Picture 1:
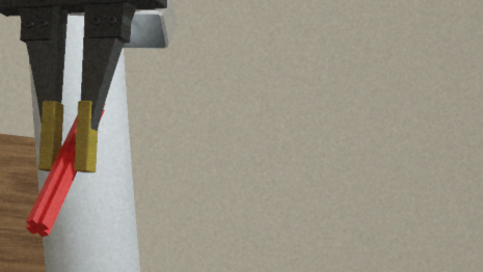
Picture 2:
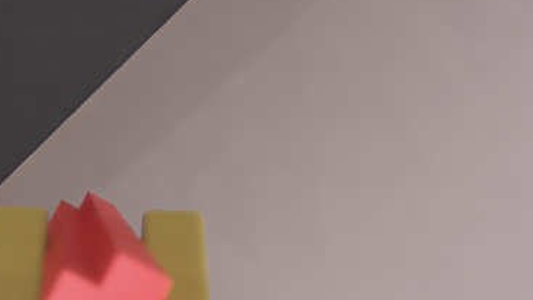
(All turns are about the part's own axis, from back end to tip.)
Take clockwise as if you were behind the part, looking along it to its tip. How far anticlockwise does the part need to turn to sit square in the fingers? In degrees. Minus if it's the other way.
26.4
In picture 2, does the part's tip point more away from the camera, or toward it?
Away
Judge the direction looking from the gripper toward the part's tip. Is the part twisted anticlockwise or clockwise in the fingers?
Clockwise
